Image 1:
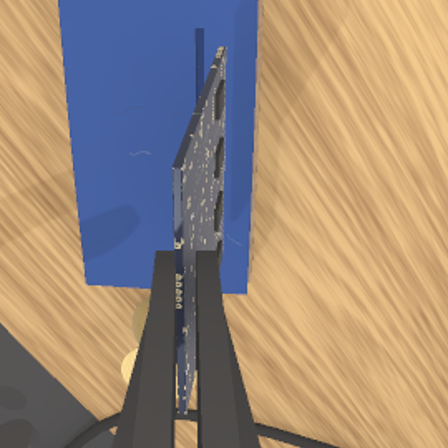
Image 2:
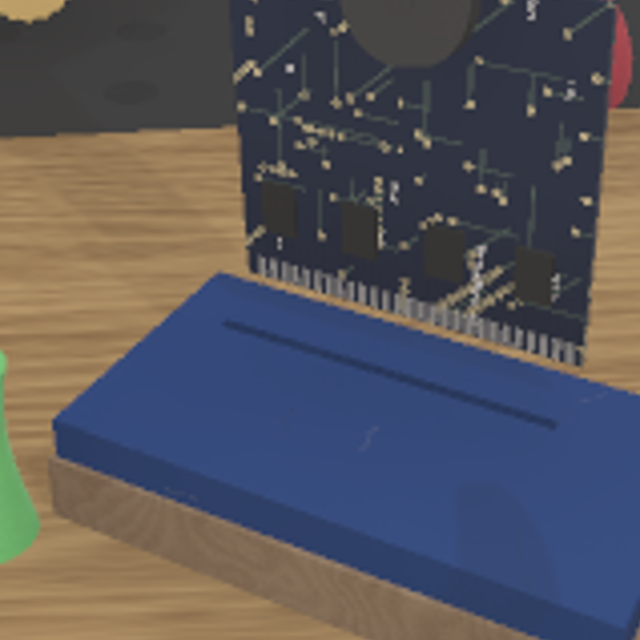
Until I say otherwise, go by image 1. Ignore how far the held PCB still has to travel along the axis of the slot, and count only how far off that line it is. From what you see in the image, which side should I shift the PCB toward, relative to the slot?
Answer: The left

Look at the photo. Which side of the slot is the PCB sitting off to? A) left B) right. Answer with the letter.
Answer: B

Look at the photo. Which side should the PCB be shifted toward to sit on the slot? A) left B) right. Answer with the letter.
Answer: A

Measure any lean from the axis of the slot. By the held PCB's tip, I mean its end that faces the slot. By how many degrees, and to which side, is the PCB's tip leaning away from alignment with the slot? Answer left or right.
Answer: 3 degrees, right

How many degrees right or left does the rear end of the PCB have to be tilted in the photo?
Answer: 3° right.

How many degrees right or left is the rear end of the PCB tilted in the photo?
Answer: 3° left.
